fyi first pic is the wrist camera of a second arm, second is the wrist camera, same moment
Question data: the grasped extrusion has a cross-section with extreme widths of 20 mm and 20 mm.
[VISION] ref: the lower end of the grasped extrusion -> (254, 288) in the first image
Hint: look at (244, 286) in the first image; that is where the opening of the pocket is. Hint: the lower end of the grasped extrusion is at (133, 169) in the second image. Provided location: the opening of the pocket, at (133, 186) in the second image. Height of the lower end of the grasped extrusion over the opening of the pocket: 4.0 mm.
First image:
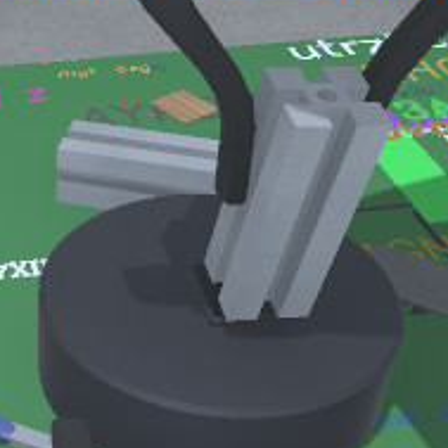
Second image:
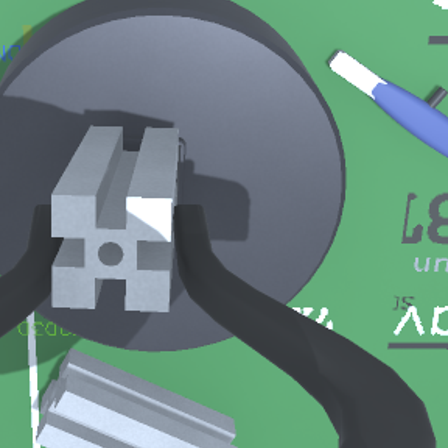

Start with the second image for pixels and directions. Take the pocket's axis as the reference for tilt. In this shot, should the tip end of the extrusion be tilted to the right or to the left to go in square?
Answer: It should be tilted to the left.

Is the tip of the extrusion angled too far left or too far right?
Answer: Too far right

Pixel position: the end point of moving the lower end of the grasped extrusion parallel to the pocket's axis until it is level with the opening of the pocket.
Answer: (133, 163)

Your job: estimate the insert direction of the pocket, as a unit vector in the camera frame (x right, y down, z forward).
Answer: [0.02, -0.37, 0.93]

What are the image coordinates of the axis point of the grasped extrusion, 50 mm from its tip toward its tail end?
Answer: (113, 243)

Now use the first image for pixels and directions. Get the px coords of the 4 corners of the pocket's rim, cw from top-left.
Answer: (191, 265), (272, 258), (301, 309), (214, 317)

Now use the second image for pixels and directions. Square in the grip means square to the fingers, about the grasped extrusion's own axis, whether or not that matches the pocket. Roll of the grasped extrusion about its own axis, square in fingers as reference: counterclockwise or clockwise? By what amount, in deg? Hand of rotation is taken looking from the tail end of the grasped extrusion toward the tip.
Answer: 0°

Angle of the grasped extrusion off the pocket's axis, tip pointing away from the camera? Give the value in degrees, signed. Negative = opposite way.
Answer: 8

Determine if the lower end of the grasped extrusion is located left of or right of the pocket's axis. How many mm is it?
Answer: 0 mm

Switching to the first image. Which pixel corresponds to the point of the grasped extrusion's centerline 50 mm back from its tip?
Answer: (319, 116)

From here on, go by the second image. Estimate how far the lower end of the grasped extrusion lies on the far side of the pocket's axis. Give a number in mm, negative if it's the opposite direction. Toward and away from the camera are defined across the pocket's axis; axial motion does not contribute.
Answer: -6

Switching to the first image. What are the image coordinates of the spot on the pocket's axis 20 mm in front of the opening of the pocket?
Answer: (257, 219)

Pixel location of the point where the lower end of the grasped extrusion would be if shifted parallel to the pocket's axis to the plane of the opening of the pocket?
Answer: (252, 301)

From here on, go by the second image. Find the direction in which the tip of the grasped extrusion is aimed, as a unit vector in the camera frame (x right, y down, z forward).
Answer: [0.09, -0.23, 0.97]

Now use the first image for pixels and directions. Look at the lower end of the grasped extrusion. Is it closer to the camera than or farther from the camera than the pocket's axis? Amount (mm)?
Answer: Closer, 5 mm

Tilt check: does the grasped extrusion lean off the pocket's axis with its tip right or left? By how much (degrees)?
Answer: Left, 7°

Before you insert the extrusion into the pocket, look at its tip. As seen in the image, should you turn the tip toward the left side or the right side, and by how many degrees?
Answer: The right side, 7 degrees
